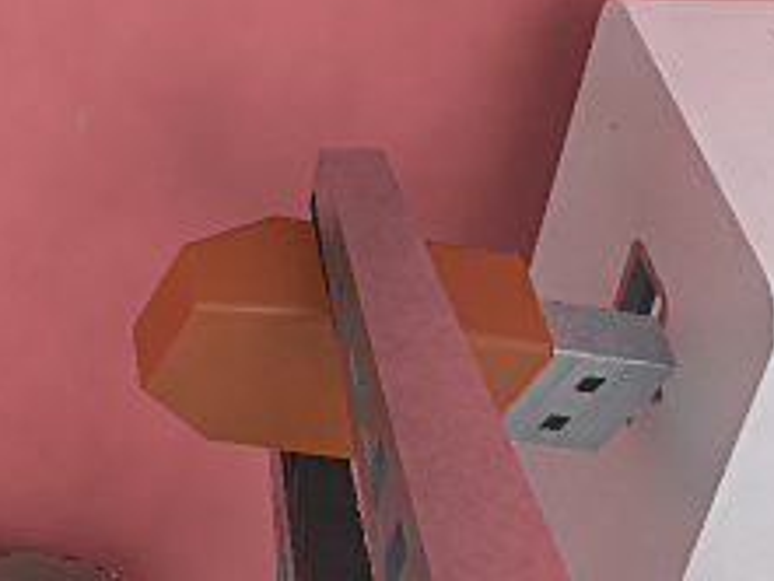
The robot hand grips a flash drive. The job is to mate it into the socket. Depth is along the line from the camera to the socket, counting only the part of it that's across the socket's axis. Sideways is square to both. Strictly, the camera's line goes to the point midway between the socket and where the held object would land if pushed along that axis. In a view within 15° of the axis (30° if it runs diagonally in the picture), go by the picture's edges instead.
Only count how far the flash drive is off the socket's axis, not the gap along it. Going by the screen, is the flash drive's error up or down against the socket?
The error is down on the screen.
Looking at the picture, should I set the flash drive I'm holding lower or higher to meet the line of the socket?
higher
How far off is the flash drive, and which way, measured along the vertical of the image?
3.9 mm toward the bottom
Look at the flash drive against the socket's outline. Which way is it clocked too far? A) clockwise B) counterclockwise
A
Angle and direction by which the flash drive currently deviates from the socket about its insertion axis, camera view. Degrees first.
6° clockwise
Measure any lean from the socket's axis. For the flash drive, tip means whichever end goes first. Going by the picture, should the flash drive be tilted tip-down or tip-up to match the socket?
tip-up
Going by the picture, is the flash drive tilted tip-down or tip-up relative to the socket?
tip-down
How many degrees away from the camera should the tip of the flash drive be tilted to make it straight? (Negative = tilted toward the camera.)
-14°
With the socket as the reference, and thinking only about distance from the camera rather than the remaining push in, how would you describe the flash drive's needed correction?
Further from the camera
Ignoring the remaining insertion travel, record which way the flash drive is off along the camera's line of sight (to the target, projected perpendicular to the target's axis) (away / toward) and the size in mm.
Toward, 3.8 mm
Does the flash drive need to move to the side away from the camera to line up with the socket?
Yes
